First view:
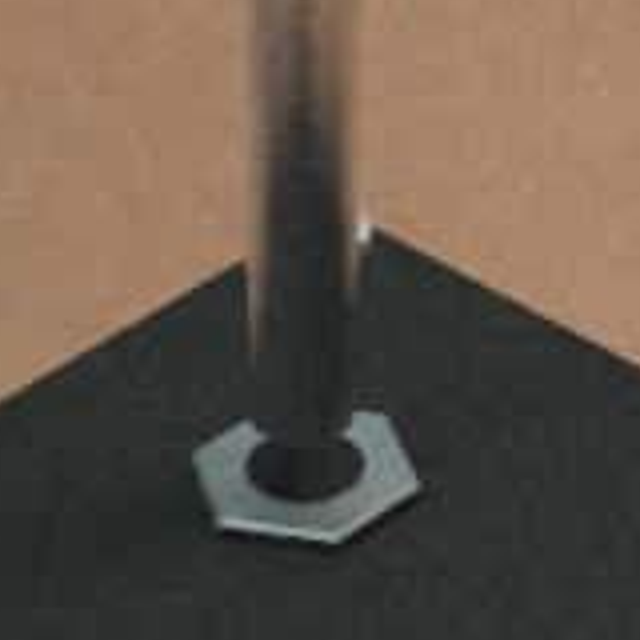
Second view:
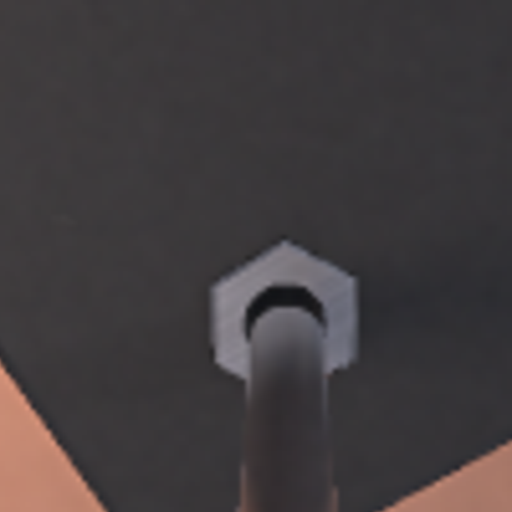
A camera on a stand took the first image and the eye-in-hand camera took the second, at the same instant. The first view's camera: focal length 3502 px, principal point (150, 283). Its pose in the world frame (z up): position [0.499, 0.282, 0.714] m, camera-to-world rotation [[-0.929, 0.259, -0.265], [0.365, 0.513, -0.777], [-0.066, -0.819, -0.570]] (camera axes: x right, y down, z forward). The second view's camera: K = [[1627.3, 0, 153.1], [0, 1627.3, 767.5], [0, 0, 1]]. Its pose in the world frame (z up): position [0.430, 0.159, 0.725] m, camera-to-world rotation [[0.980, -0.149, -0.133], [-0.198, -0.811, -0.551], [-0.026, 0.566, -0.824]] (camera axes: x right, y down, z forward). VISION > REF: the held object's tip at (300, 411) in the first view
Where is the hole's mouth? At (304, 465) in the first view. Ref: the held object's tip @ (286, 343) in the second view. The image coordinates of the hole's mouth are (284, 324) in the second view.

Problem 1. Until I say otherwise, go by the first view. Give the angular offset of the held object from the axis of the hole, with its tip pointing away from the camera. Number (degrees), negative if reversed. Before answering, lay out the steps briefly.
Tip at (300, 411)
30 mm back along its center line: (304, 48)
If it were straight, that would be at (281, 41)
The difference has a component of 7.8 px toward the camera
At about 8.01 px/mm, that's 7.8 / 8.01 = 1.0 mm
Its back end leans asin(1.0 / 30) = 2° that way, so its tip points away from the camera
So: 2
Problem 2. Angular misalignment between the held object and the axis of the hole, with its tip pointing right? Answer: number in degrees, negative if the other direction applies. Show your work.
Tip at (300, 411)
30 mm back along its center line: (304, 48)
If it were straight, that would be at (281, 41)
The difference has a component of 22.5 px right
At about 15.52 px/mm, that's 22.5 / 15.52 = 1.4 mm
Its back end leans asin(1.4 / 30) = 3° that way, so its tip points left
So: -3
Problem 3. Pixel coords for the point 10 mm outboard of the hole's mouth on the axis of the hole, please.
(299, 350)
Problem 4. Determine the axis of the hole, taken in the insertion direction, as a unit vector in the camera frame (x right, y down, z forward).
[0.07, 0.82, 0.57]
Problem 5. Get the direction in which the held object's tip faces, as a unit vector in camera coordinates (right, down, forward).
[0.02, 0.80, 0.60]
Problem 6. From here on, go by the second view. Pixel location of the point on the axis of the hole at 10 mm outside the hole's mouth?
(288, 359)
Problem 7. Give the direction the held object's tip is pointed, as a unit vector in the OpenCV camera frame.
[0.07, -0.53, 0.84]
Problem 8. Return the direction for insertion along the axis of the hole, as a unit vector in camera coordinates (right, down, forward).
[0.03, -0.57, 0.82]
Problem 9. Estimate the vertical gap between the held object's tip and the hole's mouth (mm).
4.4 mm
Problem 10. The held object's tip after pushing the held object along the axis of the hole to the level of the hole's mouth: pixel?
(284, 328)
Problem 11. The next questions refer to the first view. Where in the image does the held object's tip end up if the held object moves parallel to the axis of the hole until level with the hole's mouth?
(303, 462)
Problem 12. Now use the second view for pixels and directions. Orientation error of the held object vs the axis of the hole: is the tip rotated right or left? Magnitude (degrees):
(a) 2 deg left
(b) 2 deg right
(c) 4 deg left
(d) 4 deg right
b
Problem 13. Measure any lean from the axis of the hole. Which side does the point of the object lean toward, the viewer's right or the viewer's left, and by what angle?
The viewer's right, 2°
